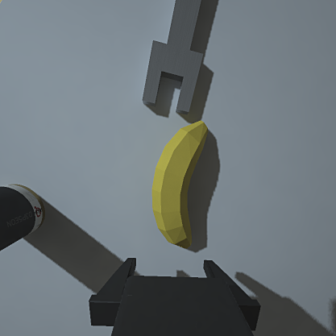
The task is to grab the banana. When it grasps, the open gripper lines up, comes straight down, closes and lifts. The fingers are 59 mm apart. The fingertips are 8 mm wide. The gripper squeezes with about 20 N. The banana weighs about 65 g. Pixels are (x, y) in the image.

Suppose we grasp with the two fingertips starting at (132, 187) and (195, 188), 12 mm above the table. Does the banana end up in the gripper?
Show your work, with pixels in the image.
Way in: clear.
The fingers overlap it by 17 mm from their tips.
Width at the pads: 33 mm
Once gripped, the pads press on it head-on.
Weight: about 65 g
Center of mass: (175, 190), 6 mm horizontally from the middle of where it's gripped
The pads can hold that.
Answer: Yes
